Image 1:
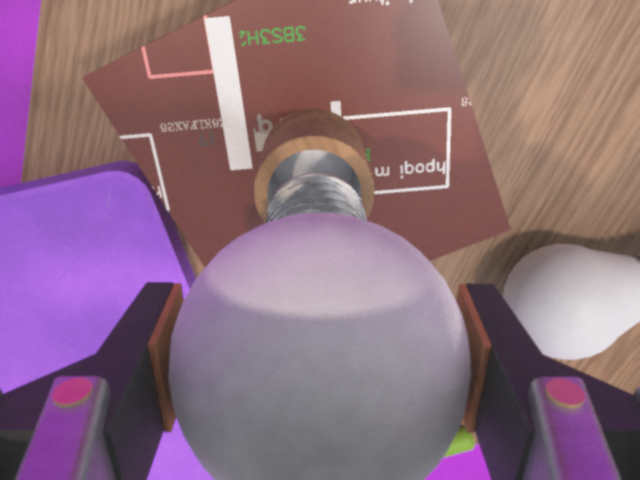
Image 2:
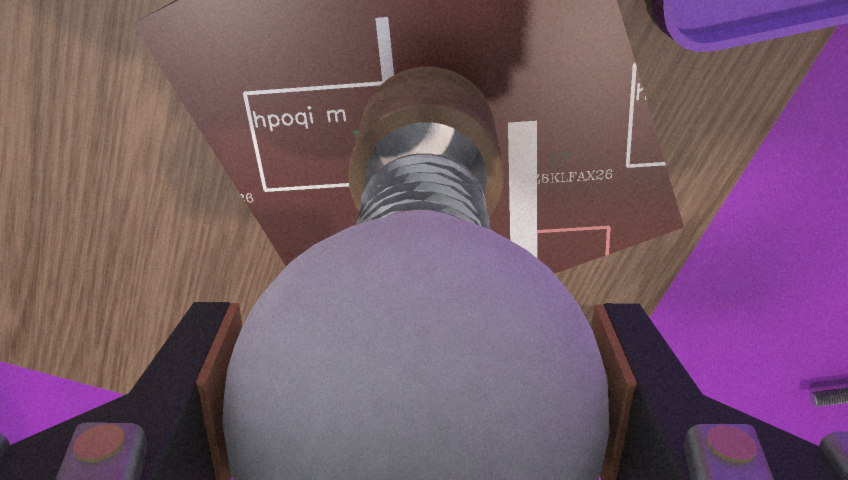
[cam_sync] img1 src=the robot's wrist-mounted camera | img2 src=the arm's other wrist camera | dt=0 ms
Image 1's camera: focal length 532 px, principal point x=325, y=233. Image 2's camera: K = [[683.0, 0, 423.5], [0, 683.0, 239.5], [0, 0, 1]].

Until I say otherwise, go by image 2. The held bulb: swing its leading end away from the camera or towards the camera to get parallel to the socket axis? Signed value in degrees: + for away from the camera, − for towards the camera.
+0.1

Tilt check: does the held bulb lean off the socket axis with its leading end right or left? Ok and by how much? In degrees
0.1° right

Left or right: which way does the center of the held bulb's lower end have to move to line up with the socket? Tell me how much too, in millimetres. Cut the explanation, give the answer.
0.3 mm right

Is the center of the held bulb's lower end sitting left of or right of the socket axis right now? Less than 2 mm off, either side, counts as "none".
none
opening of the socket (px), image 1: x=314, y=194
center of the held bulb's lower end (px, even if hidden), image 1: x=316, y=216
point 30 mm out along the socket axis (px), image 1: x=315, y=244
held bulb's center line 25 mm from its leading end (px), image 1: x=317, y=264
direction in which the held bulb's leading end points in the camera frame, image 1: [-0.03, -0.46, 0.89]
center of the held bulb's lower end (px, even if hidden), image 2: x=423, y=209
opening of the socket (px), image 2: x=426, y=180
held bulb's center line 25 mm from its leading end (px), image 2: x=421, y=275
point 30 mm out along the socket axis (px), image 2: x=424, y=247
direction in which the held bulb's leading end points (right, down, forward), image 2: [0.02, -0.49, 0.87]
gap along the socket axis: 14.3 mm
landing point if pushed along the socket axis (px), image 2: x=424, y=180
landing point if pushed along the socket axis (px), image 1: x=315, y=194
